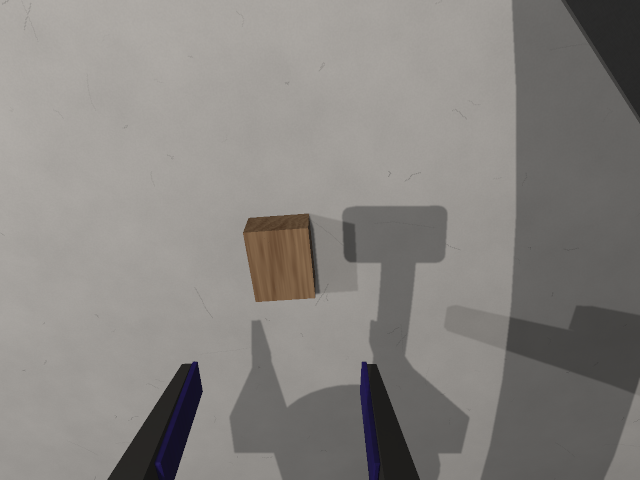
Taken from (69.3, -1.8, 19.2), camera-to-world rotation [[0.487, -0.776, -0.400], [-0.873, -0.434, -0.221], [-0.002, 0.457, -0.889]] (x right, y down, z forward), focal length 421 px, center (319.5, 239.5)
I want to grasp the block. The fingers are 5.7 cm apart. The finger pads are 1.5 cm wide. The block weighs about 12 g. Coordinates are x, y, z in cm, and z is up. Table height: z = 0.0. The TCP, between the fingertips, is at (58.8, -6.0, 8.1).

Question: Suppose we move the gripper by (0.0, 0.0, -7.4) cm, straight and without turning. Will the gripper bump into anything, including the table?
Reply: No.

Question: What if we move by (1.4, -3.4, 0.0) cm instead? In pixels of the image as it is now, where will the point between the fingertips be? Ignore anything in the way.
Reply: (382, 385)

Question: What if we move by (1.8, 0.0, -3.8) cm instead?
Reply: (307, 281)

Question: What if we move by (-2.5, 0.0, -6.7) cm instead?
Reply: (270, 311)

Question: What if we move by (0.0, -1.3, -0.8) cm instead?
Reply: (312, 372)

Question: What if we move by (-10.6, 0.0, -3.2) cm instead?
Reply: (195, 460)

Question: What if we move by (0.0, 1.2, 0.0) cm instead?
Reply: (251, 364)

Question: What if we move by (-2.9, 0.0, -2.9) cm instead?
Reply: (257, 369)
